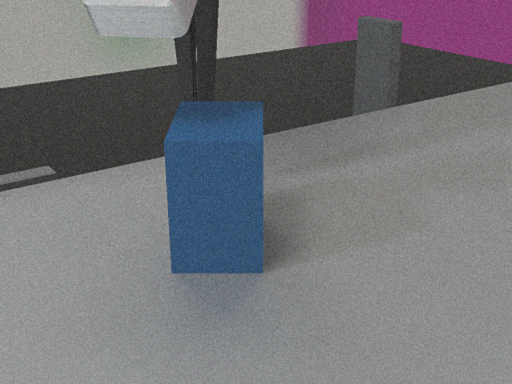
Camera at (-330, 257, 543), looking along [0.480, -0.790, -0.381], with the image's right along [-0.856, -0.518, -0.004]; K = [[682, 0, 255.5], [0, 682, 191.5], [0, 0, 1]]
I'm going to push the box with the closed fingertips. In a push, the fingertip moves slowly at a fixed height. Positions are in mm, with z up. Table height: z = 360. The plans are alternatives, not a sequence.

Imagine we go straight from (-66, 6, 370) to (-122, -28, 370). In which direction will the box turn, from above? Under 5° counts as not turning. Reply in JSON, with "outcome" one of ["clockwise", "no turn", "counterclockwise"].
{"outcome": "counterclockwise"}

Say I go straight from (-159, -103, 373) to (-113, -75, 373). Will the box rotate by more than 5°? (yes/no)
yes

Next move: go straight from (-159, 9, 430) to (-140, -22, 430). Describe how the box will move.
It slides along with almost no turn.

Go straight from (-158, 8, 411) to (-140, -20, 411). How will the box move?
It slides along with almost no turn.
